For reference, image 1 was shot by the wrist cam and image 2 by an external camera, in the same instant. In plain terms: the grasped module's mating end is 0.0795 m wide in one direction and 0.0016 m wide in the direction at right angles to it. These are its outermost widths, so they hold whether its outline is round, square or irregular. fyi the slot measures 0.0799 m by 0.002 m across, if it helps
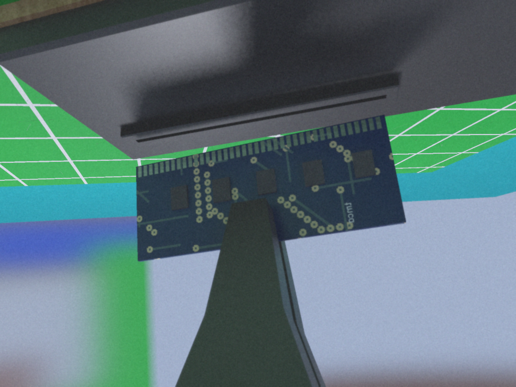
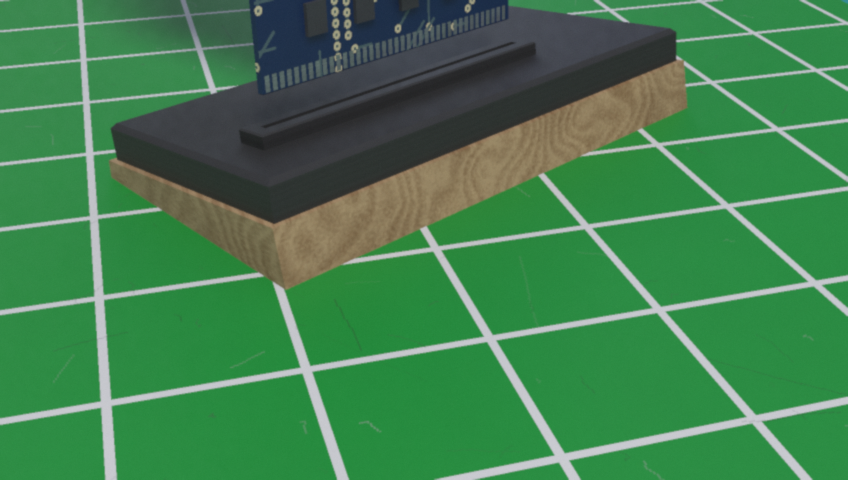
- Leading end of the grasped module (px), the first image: (251, 143)
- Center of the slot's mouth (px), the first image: (253, 120)
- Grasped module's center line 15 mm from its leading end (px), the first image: (256, 189)
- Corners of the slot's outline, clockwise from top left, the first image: (139, 139), (381, 95), (381, 99), (142, 141)
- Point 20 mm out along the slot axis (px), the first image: (257, 180)
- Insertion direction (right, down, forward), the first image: [-0.06, -0.94, 0.32]
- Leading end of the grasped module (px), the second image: (395, 53)
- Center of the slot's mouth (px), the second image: (399, 81)
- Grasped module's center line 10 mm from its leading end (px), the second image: (393, 10)
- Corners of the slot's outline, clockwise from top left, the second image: (265, 124), (507, 43), (513, 44), (271, 126)
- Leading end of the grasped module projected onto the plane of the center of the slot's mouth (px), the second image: (398, 82)
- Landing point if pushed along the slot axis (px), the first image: (249, 122)
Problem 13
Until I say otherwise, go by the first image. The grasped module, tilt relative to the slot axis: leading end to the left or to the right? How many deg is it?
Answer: Left, 2.0°
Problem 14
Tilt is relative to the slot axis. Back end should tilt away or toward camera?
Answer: toward
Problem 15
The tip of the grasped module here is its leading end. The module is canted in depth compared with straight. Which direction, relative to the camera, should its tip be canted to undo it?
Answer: Away from the camera
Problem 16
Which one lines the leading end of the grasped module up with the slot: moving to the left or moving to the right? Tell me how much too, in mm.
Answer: Right, 1.1 mm
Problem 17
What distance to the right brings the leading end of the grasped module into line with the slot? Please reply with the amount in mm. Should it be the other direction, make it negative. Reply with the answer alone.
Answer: 1.1
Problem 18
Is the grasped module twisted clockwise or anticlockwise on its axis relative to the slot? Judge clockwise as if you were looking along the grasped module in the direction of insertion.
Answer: Anticlockwise
